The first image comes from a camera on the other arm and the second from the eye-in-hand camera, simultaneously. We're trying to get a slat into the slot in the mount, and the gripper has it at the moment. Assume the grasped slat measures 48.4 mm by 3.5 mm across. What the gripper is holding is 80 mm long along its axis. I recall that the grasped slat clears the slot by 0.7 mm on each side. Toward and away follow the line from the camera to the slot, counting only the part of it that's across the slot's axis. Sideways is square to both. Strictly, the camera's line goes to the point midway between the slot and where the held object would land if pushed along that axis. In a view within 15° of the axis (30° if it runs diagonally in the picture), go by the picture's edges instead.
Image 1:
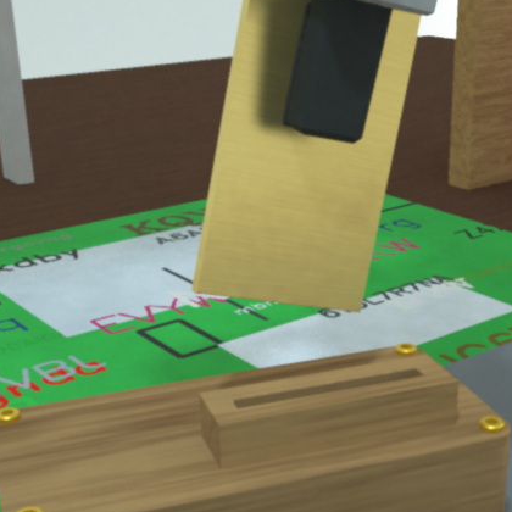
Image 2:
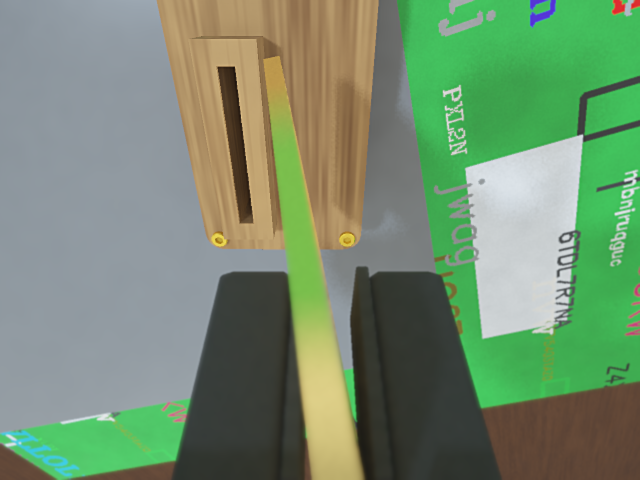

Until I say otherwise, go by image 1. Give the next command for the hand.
Swing the slat's back end 12 degrees left and 14 degrees towards the camera, pivoting on its tip. Turn it 9 degrees clockwise, as seen from its back end. Move the slat 13 mm right and 15 mm towards the camera. Then slide it straight in.
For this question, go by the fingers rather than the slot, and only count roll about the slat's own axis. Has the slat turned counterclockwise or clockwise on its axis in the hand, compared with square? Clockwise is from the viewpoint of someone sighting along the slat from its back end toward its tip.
Counterclockwise
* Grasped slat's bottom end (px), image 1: [279, 302]
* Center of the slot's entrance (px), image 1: [330, 387]
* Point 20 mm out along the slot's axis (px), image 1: [330, 313]
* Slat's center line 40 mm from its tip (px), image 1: [309, 146]
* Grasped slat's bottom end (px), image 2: [293, 152]
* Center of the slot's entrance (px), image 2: [237, 154]
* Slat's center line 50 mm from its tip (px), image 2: [323, 326]
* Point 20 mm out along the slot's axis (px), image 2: [222, 180]
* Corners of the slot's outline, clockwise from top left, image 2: [217, 66], [234, 66], [253, 223], [239, 223]
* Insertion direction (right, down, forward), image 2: [0.00, -0.55, 0.84]
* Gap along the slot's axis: 17 mm
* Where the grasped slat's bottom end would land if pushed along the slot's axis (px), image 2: [296, 133]
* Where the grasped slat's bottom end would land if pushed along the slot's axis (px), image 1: [281, 362]
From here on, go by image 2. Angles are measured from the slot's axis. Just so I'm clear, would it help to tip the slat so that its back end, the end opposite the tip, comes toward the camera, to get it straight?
Yes
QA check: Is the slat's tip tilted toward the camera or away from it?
The tip is tilted 11° toward the camera.
